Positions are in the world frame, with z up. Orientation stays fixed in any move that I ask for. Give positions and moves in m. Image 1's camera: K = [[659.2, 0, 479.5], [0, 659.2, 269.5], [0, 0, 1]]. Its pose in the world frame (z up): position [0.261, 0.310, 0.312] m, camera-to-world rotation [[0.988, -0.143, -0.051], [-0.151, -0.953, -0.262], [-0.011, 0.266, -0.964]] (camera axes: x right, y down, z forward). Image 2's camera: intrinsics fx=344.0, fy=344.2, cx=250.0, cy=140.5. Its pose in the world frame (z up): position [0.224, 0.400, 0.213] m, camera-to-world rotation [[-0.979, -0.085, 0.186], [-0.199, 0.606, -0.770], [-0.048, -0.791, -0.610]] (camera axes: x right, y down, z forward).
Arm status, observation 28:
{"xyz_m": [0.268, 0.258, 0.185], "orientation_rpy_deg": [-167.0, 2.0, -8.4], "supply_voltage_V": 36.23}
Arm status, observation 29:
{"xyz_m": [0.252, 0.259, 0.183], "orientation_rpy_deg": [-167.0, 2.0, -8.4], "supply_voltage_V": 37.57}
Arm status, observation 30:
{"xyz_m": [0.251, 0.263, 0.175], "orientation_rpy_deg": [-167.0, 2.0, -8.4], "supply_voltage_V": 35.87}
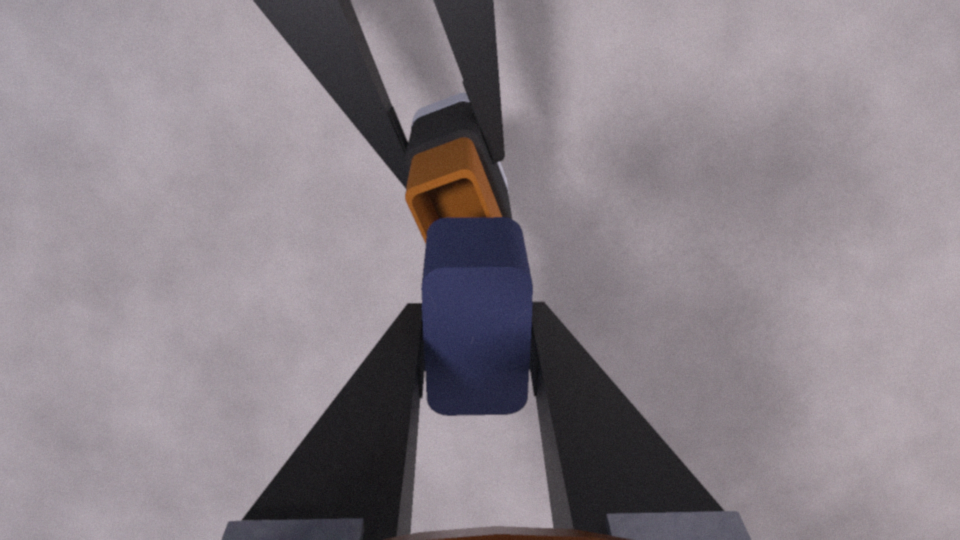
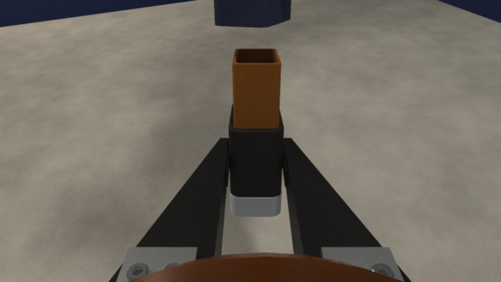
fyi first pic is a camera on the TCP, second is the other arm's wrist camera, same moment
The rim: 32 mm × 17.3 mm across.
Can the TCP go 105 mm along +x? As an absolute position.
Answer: [0.356, 0.263, 0.175]
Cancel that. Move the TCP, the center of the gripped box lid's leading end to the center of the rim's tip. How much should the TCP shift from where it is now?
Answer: [-0.002, 0.010, -0.009]
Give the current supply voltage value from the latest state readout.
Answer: 35.87 V
